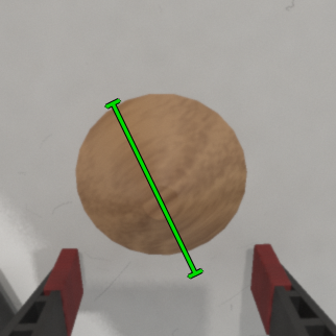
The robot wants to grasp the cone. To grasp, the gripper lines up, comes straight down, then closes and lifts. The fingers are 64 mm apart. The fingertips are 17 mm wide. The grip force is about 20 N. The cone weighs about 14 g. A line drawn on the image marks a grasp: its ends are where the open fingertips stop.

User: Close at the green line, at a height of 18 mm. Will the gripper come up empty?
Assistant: Yes.
